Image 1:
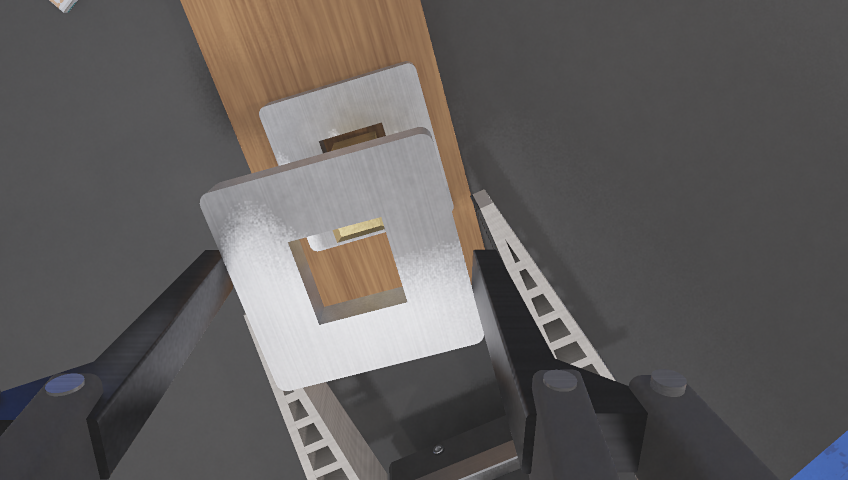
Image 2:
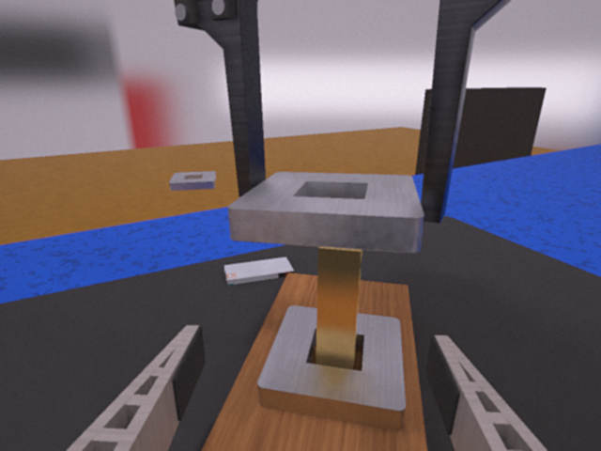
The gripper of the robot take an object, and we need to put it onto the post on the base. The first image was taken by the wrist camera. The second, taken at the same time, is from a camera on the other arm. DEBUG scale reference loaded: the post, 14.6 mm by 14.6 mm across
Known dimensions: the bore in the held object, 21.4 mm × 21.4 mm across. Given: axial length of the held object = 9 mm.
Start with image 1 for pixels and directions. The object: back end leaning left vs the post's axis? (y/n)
Yes
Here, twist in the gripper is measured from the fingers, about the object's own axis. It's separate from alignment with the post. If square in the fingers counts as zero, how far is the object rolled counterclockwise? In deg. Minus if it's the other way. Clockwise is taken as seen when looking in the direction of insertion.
+16
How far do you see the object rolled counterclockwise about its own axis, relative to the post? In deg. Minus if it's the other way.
-1
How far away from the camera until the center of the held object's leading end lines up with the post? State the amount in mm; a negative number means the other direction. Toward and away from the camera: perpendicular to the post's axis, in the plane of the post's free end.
-8.1
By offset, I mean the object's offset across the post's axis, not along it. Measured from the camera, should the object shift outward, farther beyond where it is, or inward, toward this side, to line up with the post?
Inward
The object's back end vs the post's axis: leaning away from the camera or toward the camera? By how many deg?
2 deg toward
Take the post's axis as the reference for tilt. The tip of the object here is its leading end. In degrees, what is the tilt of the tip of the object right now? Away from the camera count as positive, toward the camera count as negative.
+2°
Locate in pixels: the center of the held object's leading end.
[352, 257]
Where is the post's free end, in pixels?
[354, 212]
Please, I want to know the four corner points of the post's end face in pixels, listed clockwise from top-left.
[327, 199], [368, 187], [381, 225], [341, 236]
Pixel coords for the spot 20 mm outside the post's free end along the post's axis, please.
[351, 242]
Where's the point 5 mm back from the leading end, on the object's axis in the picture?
[350, 265]
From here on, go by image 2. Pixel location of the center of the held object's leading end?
[332, 217]
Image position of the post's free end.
[341, 235]
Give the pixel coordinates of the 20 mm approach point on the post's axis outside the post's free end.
[344, 180]
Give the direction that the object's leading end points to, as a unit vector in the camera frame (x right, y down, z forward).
[0.02, 0.94, 0.33]
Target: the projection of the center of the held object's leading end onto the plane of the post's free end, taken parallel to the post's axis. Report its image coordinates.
[331, 243]
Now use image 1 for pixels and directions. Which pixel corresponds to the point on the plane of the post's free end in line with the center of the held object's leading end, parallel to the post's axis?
[354, 242]
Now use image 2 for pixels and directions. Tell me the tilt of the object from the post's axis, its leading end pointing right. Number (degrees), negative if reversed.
+1
